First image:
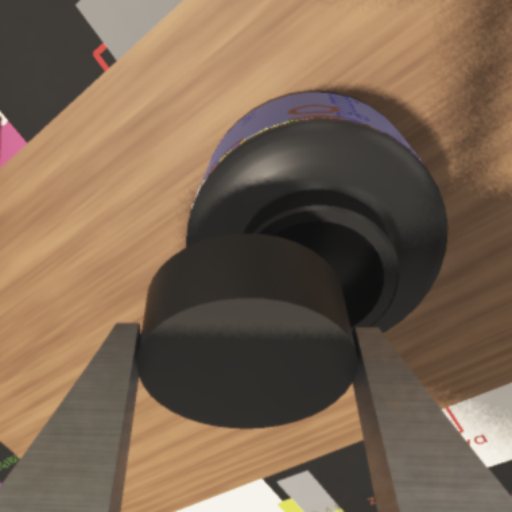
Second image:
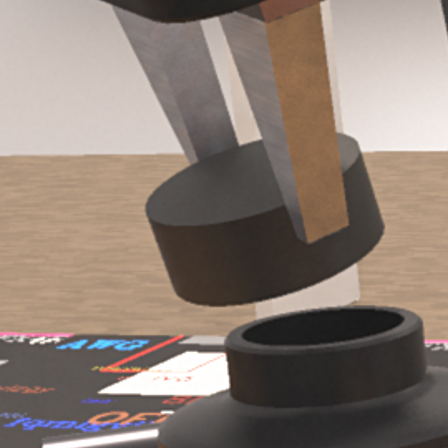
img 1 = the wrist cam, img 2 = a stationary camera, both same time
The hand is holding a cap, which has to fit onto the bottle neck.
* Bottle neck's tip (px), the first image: (314, 282)
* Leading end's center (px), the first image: (243, 308)
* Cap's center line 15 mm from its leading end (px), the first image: (244, 354)
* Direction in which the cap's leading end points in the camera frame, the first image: [0.05, -0.71, 0.70]
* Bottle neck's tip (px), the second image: (323, 326)
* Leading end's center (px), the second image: (279, 256)
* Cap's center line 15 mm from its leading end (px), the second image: (260, 197)
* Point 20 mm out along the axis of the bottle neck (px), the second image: (314, 240)
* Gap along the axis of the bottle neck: 14.2 mm
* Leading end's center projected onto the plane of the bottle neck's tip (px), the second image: (286, 315)
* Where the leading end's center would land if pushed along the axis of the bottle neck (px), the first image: (246, 281)
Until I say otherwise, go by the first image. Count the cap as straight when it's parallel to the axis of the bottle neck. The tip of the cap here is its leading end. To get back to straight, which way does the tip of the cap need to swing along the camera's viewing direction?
Away from the camera
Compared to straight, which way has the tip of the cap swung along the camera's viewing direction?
Toward the camera
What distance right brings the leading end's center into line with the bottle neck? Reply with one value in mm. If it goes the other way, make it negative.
18.7
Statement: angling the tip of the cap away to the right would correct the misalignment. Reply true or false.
true
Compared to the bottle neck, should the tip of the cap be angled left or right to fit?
Right.
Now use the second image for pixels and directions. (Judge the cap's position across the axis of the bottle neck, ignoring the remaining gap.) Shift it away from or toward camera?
Toward
